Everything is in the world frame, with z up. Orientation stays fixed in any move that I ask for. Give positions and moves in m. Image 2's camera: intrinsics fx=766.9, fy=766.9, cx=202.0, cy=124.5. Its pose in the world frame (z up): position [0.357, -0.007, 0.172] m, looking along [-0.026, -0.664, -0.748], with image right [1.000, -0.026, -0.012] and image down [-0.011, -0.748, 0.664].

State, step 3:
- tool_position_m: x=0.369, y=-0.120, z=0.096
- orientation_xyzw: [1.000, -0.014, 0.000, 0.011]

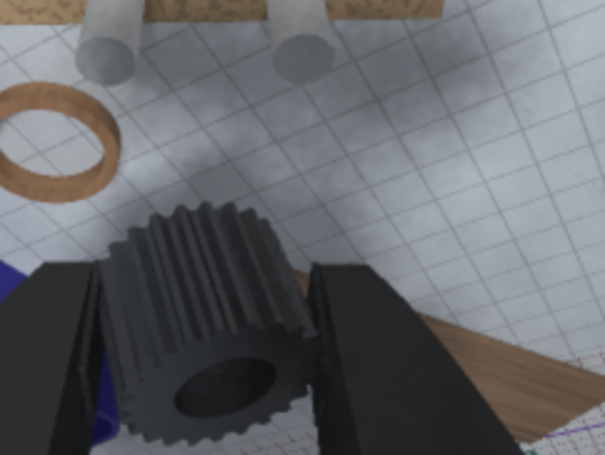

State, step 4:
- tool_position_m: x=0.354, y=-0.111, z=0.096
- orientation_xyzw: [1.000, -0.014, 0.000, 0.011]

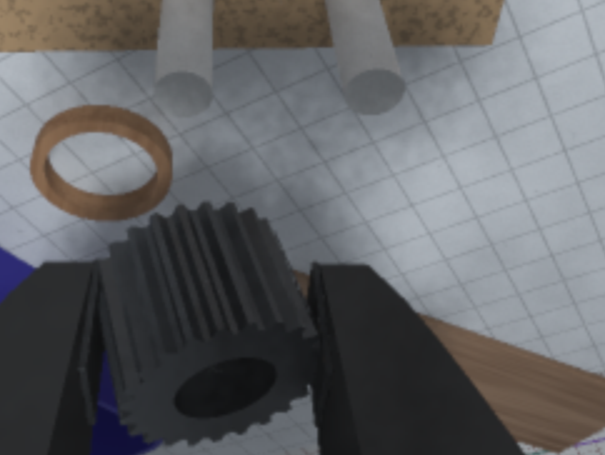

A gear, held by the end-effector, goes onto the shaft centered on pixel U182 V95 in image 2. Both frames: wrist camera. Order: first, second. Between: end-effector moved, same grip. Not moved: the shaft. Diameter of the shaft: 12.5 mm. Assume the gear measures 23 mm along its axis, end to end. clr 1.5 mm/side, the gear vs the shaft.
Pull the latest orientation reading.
[1.000, -0.014, 0.000, 0.011]

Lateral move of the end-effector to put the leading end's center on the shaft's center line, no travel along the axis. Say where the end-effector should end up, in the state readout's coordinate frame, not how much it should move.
x=0.352, y=-0.110, z=0.096
